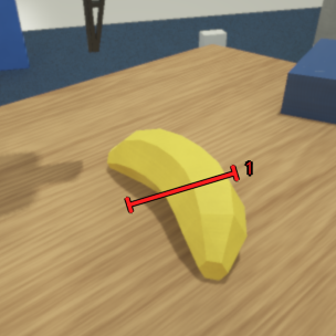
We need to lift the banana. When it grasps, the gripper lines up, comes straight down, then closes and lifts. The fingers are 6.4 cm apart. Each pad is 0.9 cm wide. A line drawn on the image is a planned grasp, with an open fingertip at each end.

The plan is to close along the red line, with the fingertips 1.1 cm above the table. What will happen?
It's held firmly, and lifts cleanly.
